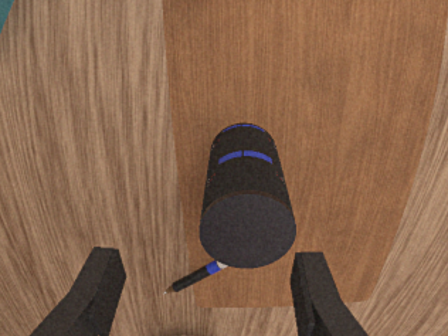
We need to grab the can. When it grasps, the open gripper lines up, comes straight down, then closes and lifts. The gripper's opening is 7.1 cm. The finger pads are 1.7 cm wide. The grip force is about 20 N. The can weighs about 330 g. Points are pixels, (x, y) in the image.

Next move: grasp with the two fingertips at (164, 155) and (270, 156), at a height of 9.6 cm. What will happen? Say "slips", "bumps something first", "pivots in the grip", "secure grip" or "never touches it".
never touches it
